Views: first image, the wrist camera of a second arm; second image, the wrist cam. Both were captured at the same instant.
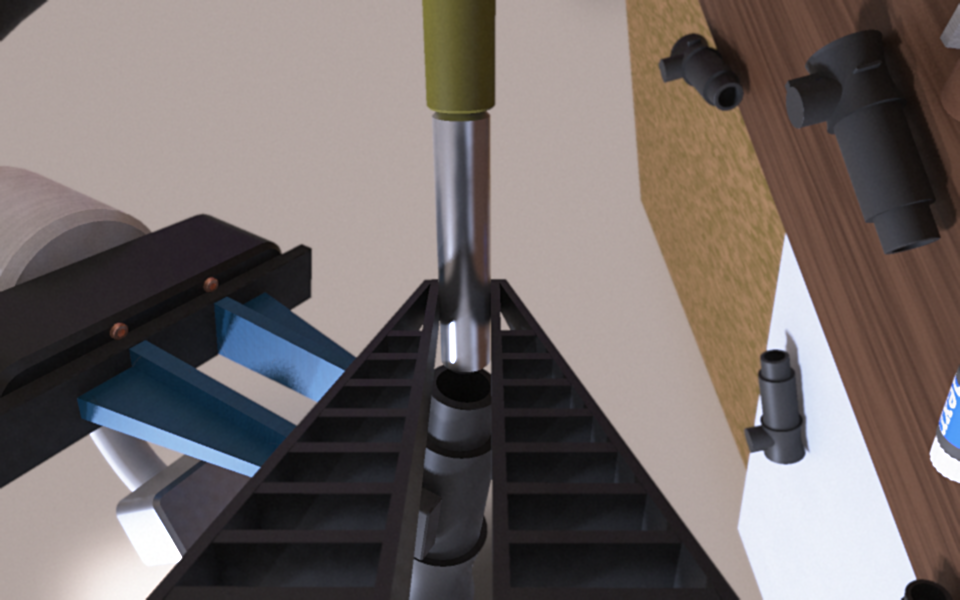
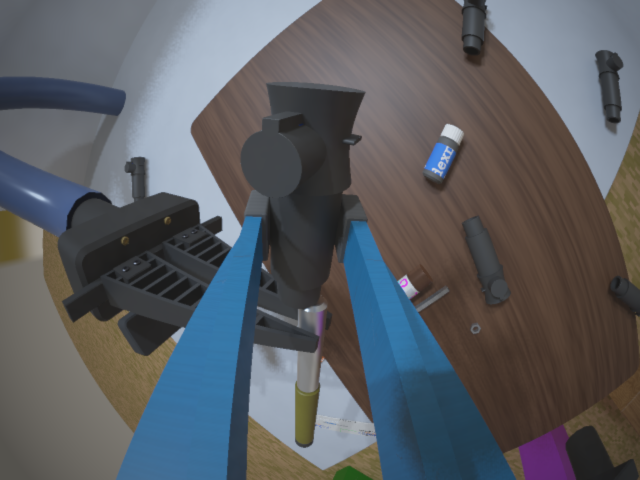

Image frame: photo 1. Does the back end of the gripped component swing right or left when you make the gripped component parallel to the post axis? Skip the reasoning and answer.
right
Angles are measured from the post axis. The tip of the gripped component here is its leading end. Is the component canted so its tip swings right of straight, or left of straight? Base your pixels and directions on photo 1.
Right
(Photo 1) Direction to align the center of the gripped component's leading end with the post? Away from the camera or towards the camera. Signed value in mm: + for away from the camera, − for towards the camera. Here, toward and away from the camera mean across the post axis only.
6
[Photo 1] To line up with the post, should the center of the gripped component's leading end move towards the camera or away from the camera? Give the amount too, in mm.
6 mm away
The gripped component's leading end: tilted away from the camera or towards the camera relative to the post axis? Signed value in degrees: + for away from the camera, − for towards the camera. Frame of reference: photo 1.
-6.0
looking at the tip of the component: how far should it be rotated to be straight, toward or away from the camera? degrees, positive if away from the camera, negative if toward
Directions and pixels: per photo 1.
+6.0°
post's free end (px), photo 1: (466, 364)
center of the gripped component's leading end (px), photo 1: (463, 384)
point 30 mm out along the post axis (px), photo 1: (468, 459)
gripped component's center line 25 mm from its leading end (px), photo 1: (451, 458)
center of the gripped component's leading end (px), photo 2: (298, 292)
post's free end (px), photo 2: (313, 299)
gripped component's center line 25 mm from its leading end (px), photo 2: (302, 244)
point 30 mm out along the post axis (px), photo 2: (317, 233)
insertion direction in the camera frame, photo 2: [-0.06, 0.90, 0.44]
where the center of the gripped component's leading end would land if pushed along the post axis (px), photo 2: (298, 296)
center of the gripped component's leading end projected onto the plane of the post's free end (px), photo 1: (463, 378)
